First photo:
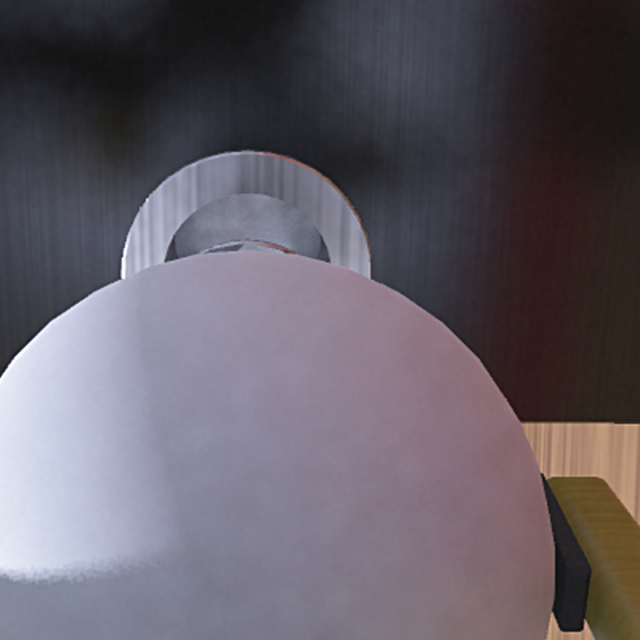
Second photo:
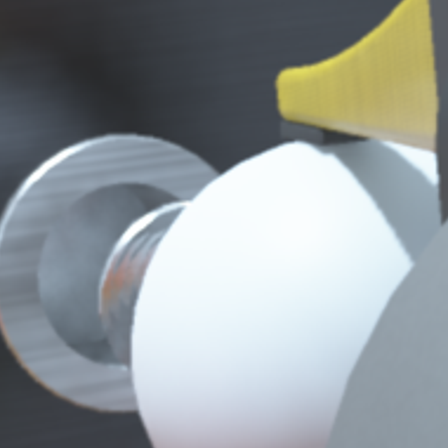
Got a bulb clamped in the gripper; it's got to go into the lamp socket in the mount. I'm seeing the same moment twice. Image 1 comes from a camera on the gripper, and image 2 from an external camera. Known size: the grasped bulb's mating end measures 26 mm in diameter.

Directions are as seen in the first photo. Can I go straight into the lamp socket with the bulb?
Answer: Yes. It's lined up and straight, so guide it straight in.
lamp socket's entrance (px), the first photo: (247, 276)
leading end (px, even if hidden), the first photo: (247, 327)
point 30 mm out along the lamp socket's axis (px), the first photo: (247, 339)
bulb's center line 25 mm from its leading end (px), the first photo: (247, 399)
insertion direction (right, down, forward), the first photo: [-0.01, -0.26, 0.97]
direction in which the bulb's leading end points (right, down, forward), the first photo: [-0.01, -0.26, 0.96]
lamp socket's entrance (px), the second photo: (129, 276)
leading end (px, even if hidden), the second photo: (186, 296)
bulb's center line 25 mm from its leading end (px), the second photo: (252, 319)
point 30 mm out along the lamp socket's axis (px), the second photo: (199, 300)
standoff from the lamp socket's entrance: 25 mm
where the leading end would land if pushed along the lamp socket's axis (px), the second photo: (128, 276)
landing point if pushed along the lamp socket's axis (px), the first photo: (247, 276)
